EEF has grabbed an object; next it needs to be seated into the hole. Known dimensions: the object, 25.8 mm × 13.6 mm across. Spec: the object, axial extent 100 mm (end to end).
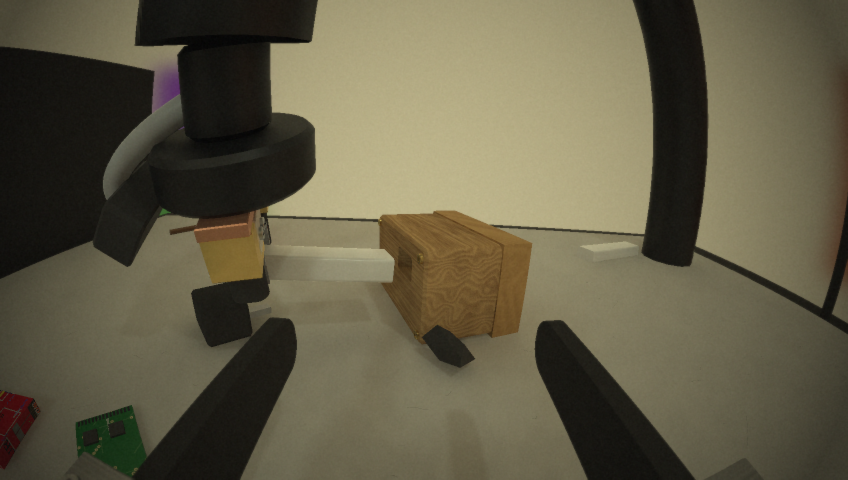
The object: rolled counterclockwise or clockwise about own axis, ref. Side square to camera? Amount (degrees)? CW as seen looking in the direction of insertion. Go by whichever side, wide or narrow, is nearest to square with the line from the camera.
clockwise, 16 degrees
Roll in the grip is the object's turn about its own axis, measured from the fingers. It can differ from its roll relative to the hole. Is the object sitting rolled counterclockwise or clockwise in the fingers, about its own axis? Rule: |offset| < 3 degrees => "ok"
counterclockwise
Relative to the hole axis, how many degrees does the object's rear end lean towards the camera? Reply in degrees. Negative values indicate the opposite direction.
1
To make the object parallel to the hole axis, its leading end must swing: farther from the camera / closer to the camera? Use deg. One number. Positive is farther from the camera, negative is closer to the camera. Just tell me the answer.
-1
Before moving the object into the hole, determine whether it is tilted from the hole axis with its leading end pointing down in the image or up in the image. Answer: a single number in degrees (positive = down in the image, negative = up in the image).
5
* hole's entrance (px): [404, 263]
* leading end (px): [387, 265]
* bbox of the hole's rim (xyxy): [397, 245, 412, 283]
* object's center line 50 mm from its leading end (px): [300, 262]
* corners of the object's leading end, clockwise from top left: [383, 248], [394, 259], [392, 283], [381, 269]
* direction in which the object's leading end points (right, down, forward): [0.94, 0.04, 0.34]
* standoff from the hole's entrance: 10.8 mm
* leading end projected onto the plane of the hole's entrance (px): [405, 263]
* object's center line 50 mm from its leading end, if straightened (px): [300, 270]
